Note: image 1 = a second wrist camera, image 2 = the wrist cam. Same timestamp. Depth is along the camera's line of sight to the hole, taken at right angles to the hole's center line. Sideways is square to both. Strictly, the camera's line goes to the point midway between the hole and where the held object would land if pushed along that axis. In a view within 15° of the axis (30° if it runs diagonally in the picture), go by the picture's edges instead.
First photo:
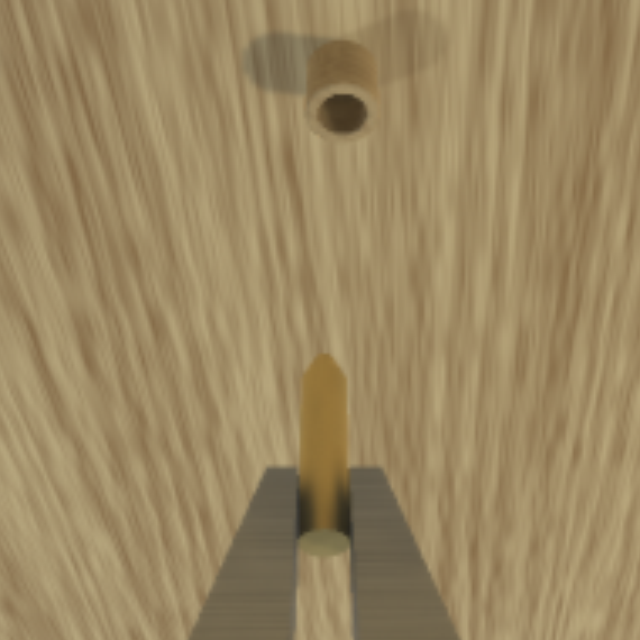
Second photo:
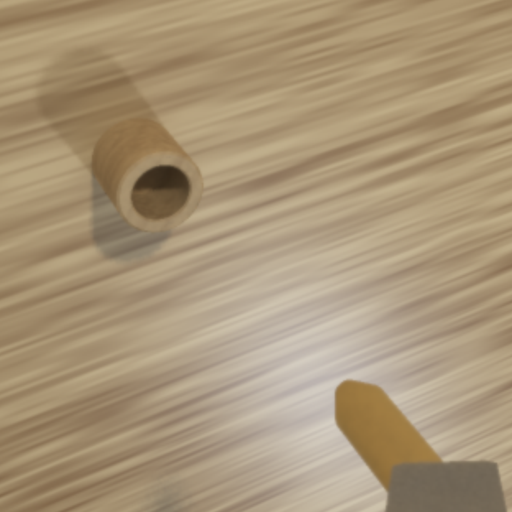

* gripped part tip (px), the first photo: (324, 360)
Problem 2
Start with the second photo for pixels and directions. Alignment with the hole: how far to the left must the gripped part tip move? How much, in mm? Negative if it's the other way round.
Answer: 3
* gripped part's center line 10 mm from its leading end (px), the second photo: (383, 437)
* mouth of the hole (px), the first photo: (342, 115)
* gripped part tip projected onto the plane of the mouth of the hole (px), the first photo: (324, 138)
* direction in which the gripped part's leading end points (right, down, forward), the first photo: [0.00, -0.70, 0.71]
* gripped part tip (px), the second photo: (346, 390)
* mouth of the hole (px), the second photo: (161, 193)
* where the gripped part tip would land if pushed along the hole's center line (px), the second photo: (197, 203)
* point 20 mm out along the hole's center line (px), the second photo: (206, 253)
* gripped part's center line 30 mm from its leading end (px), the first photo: (324, 536)
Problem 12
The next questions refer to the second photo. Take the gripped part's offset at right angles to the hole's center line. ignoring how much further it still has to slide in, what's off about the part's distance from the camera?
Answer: it's too far
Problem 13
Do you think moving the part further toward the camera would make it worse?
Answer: No
